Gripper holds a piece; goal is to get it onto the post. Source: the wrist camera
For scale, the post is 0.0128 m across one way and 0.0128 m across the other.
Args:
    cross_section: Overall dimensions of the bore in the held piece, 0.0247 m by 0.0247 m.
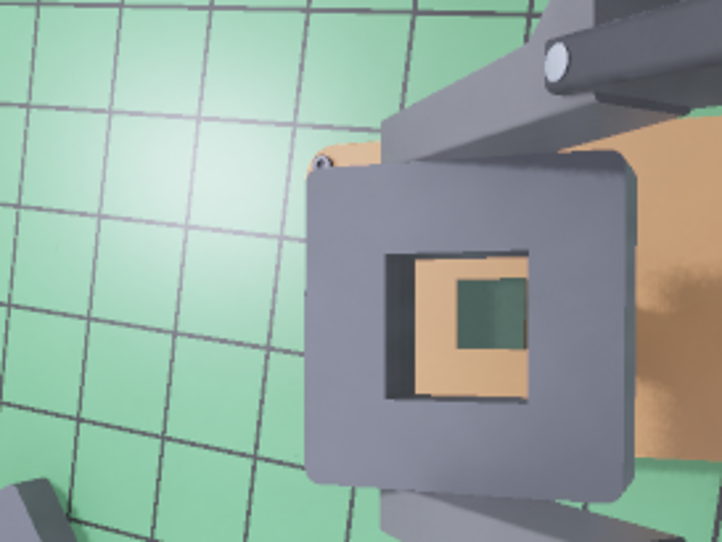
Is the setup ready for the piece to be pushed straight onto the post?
Yes. It's lined up and straight, so push it straight on.

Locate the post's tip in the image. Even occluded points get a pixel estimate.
(489, 313)

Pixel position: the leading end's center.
(479, 327)

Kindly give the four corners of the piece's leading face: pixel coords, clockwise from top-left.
(340, 181), (637, 163), (634, 490), (339, 471)

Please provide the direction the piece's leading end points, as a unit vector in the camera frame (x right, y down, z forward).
[0.35, -0.02, 0.94]

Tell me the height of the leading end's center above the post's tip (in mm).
1.2 mm

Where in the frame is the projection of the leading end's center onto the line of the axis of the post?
(487, 313)
